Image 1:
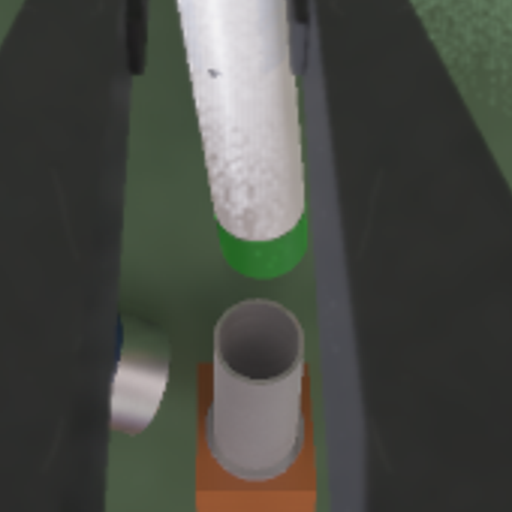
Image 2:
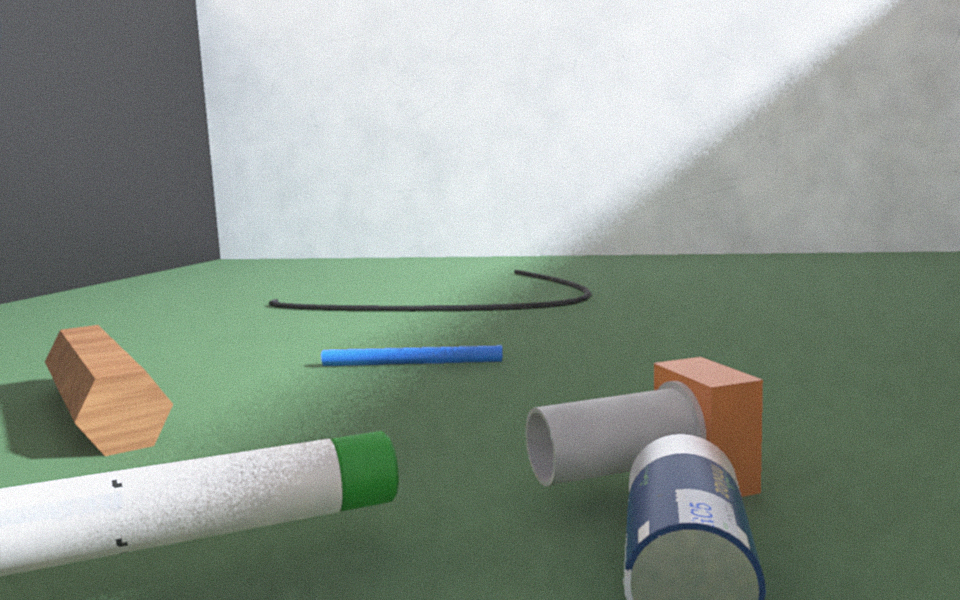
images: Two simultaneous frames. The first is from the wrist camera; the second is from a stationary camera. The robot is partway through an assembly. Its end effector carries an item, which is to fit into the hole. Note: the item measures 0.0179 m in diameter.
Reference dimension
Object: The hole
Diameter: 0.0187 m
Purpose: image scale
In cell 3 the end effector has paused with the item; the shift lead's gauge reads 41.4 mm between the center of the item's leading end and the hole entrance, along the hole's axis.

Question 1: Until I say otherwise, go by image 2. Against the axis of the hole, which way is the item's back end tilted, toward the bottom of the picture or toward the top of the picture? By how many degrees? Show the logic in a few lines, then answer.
Leading end at (389, 465)
50 mm back along its center line: (179, 501)
If it were straight, that would be at (179, 498)
The difference has a component of 3.0 px toward the bottom of the picture
At about 4.4 px/mm, that's 3.0 / 4.4 = 0.7 mm
Its back end leans asin(0.7 / 50) = 1° that way, so its leading end points toward the top of the picture
So: down, 1°
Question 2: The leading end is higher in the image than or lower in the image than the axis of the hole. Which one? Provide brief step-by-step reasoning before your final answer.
Leading end at (389, 465), hole at (539, 446)
Gap along the axis ≈ 41.4 mm
Pushed straight in, it lands at (539, 442)
Its miss has a component of 4.5 px toward the top of the picture
Scale that way ≈ 3.77 px/mm
Offset = 4.5 / 3.77 = 1.2 mm
So: higher
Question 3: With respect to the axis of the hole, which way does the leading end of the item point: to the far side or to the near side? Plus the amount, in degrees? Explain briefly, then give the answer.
If it were straight, the item would be seen about 80° from end-on
It's seen about 75° from end-on
Its back end leans 80 - 75 = 5° to the near side, so its leading end points to the far side
So: far side, 5°
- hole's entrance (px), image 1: (259, 340)
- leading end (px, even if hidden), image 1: (264, 241)
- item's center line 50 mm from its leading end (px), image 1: (244, 83)
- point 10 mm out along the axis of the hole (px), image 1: (260, 317)
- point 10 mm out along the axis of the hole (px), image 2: (505, 452)
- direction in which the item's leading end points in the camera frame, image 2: [0.91, -0.08, 0.40]
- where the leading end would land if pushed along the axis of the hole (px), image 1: (259, 345)
